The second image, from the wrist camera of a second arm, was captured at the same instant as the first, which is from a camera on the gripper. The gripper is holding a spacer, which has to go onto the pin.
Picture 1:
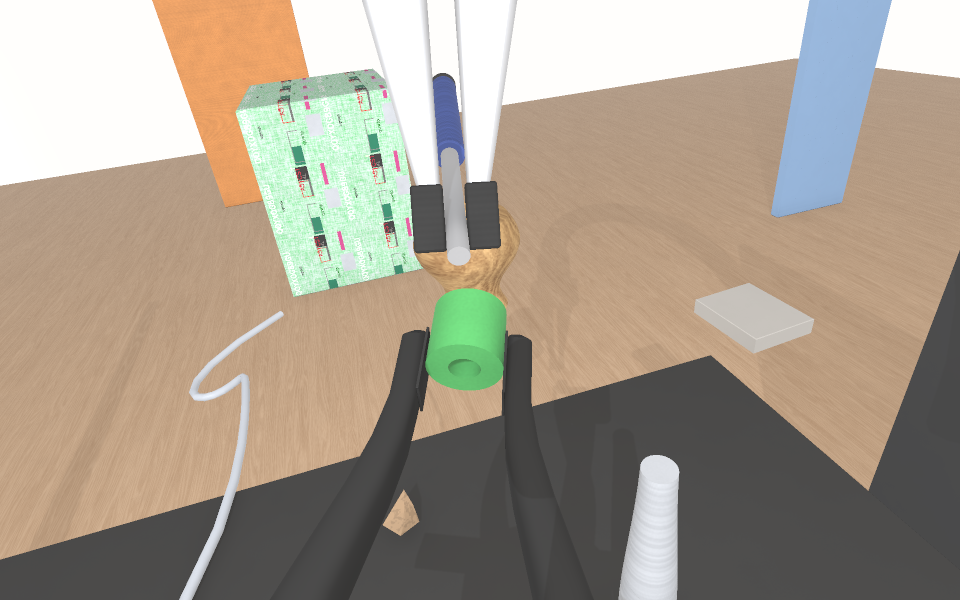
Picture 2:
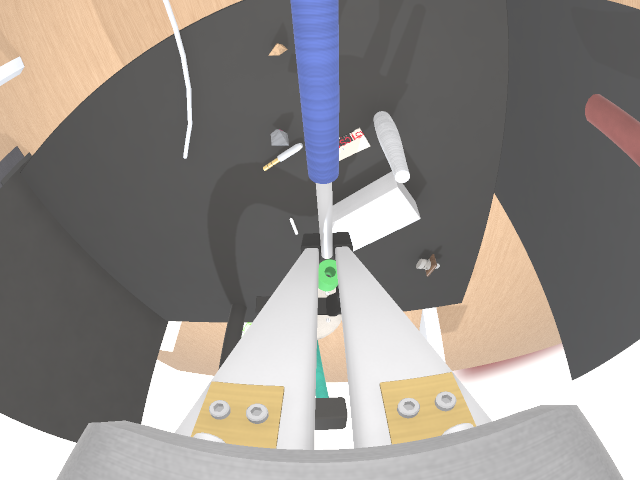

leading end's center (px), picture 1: (470, 312)
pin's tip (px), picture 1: (458, 256)
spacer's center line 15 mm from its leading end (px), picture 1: (465, 360)
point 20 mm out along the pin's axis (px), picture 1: (463, 301)
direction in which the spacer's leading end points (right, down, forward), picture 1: [0.06, -0.73, 0.68]
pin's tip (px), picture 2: (327, 254)
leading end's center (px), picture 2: (330, 271)
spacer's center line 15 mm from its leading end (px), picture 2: (327, 278)
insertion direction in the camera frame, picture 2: [-0.04, -0.53, -0.85]
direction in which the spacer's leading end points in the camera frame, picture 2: [0.12, -0.42, -0.90]
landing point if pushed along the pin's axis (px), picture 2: (329, 254)
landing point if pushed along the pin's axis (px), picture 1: (464, 255)
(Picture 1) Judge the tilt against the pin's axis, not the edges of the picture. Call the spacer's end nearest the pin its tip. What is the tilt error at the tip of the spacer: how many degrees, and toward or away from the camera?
7° toward the camera
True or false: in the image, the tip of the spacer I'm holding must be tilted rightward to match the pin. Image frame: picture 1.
False
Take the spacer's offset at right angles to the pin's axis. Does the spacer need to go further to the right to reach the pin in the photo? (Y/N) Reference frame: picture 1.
N
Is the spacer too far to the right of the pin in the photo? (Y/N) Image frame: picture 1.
Y
